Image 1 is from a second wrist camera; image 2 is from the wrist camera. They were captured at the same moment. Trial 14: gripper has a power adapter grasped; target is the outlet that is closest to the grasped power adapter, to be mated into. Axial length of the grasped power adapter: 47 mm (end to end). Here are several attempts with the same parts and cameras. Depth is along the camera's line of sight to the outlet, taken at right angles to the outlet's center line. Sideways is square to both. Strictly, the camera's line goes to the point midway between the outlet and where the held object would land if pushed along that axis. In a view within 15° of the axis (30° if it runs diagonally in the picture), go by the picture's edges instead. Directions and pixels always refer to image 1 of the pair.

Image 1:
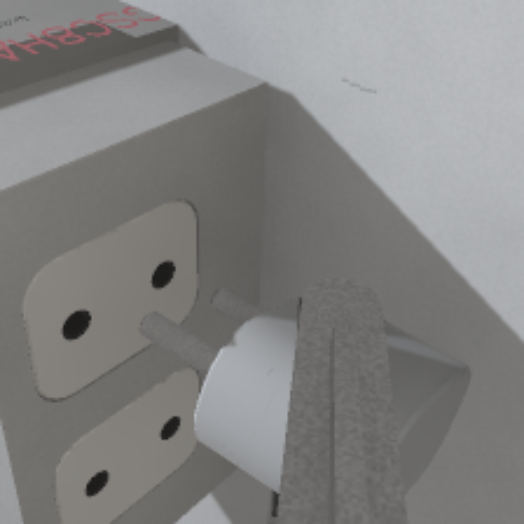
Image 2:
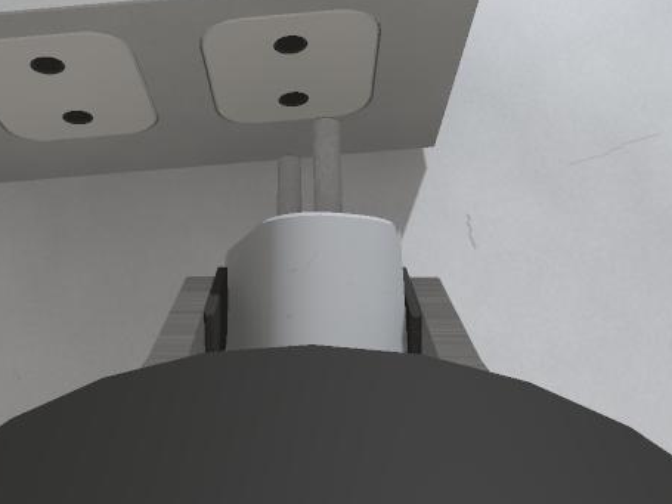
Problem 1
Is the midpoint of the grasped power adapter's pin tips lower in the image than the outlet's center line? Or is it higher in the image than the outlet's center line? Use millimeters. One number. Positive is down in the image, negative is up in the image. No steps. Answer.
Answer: -4.2

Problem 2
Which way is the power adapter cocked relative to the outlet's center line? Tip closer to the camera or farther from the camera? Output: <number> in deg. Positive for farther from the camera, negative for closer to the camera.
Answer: -7

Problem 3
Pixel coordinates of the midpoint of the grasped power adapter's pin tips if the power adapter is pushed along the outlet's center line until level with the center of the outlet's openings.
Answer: (140, 281)

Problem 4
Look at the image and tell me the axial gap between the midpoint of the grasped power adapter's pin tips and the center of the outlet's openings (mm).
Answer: 11.0

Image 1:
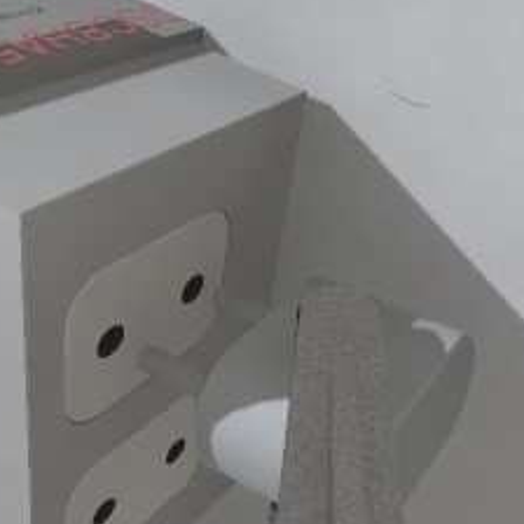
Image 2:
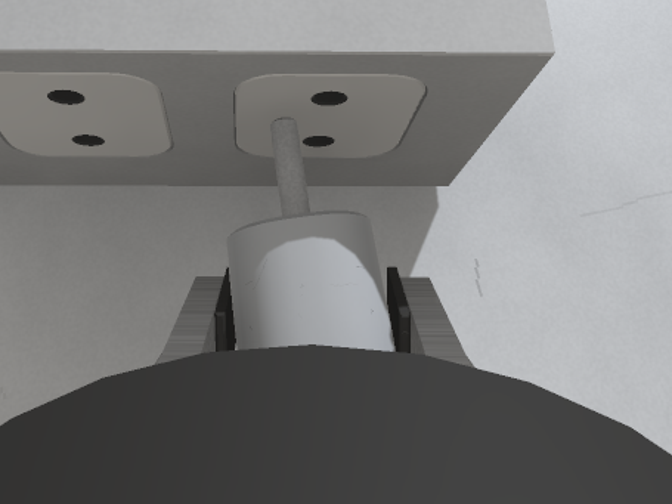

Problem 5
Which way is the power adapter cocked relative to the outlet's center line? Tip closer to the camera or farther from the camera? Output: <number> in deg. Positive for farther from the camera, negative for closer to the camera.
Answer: 5

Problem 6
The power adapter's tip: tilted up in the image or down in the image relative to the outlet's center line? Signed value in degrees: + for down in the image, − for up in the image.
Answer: 5

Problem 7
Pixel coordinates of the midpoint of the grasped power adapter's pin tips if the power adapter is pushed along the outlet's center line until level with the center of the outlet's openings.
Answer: (179, 323)

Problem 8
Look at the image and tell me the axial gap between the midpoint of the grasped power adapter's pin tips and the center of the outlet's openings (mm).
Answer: 1.0

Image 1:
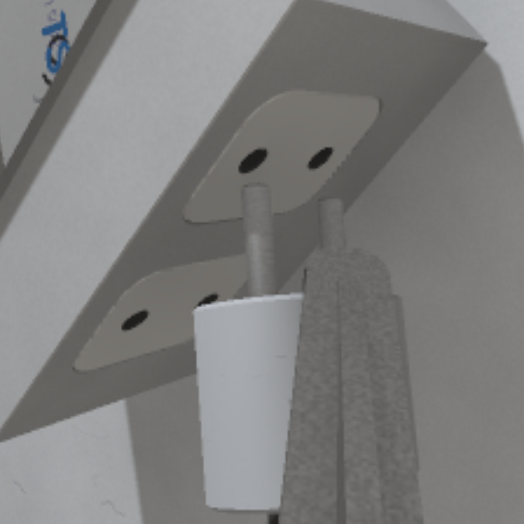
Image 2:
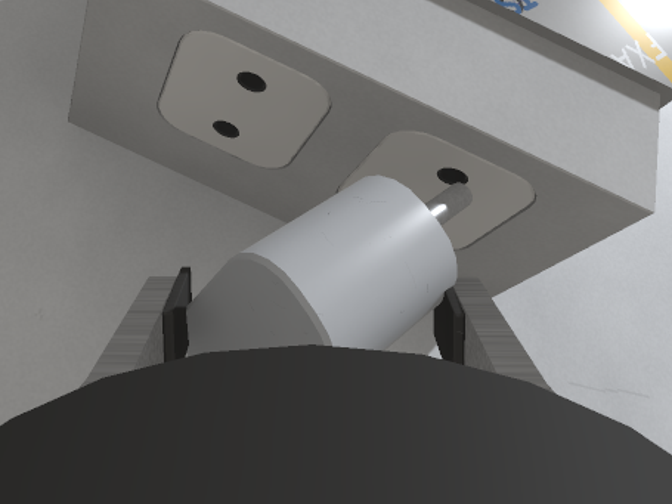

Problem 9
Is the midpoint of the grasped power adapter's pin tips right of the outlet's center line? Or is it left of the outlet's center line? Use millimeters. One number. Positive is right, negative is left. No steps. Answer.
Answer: -2.7

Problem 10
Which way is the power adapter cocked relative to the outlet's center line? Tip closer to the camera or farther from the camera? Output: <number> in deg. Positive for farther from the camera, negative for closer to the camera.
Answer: -8

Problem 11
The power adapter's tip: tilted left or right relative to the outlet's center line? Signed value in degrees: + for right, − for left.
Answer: 34

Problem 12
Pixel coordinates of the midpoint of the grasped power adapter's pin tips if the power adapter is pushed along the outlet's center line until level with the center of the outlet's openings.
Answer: (268, 161)

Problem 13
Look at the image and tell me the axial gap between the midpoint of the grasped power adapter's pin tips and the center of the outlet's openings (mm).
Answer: 7.1

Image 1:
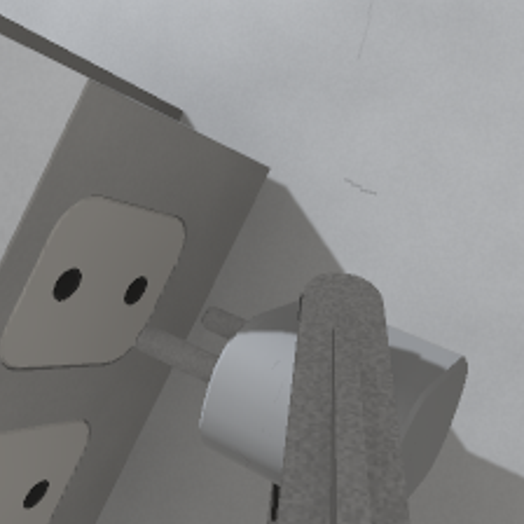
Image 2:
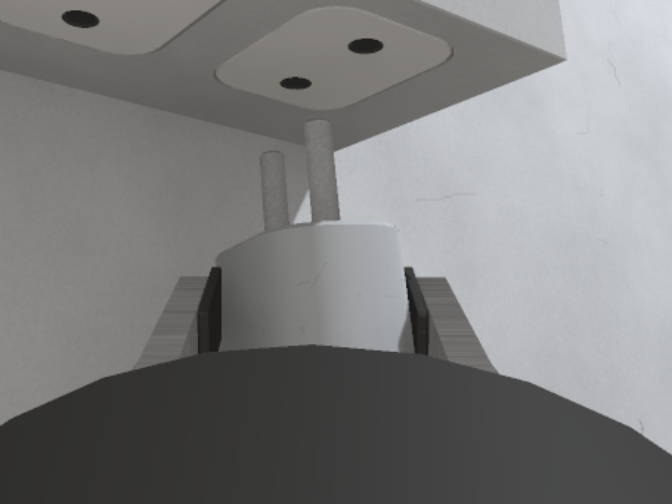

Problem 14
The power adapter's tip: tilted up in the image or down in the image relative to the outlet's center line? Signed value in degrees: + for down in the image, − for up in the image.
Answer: 6

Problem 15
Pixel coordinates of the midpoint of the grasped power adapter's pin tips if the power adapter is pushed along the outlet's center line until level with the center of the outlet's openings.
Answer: (129, 296)

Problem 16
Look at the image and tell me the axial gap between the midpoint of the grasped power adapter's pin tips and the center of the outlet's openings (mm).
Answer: 10.9

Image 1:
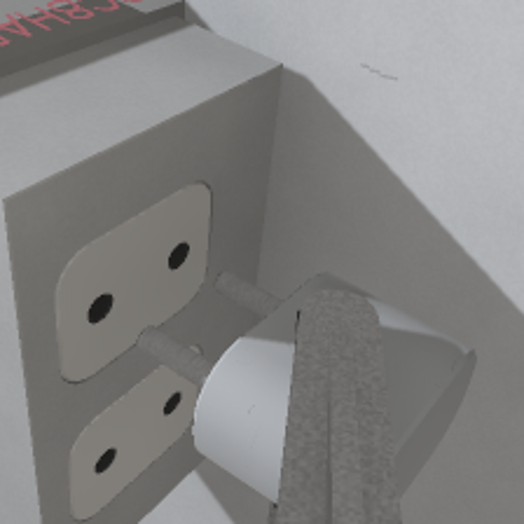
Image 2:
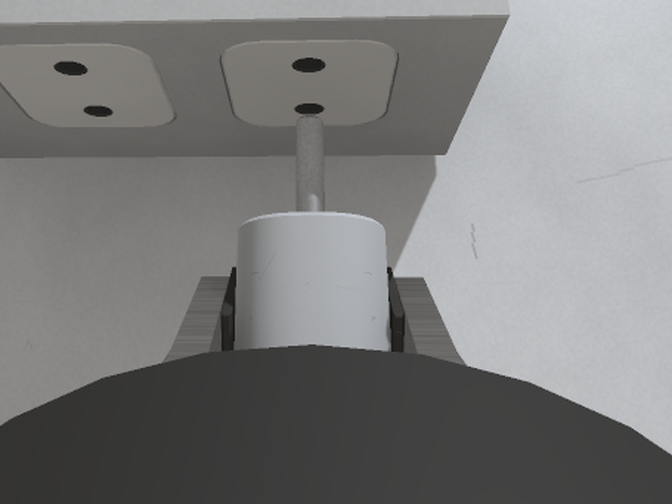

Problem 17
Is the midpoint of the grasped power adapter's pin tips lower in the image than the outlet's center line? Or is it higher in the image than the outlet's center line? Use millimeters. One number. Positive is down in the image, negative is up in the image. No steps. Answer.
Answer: 0.0

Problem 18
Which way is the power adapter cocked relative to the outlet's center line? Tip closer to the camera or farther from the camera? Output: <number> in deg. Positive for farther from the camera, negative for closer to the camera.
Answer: 0

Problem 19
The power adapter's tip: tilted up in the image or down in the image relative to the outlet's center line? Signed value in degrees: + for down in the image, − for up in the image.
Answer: 0

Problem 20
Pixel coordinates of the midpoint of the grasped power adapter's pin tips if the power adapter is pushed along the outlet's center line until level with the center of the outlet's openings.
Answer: (141, 280)

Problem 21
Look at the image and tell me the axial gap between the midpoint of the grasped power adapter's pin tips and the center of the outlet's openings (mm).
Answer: 9.7

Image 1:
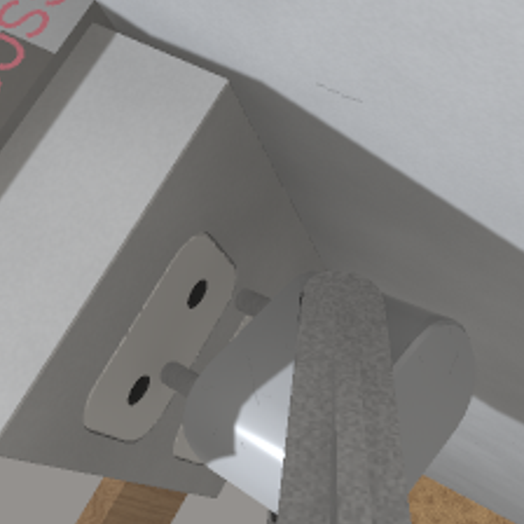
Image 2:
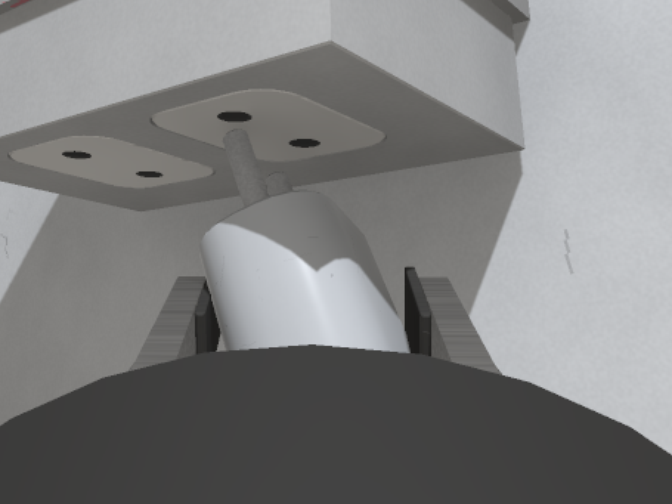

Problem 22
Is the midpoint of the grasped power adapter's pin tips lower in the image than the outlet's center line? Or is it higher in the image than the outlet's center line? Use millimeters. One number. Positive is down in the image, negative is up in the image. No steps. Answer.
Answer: -4.1

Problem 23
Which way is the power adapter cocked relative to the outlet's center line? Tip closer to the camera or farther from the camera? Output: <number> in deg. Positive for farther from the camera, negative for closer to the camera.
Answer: 25

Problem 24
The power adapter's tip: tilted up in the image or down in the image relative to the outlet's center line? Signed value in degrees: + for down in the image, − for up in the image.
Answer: 0

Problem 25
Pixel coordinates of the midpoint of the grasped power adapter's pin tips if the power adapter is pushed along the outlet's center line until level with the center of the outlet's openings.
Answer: (195, 328)

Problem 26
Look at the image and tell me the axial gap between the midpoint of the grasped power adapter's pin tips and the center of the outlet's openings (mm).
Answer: 2.5
